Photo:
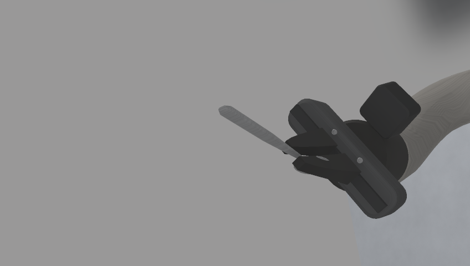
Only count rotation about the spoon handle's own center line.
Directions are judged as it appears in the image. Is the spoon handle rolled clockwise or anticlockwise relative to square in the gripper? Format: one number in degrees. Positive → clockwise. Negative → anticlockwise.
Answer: +24
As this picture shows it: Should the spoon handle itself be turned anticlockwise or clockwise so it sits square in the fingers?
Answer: anticlockwise
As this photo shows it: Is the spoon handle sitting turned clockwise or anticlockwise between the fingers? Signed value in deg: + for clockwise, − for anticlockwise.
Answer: +24
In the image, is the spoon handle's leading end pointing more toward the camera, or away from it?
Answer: toward
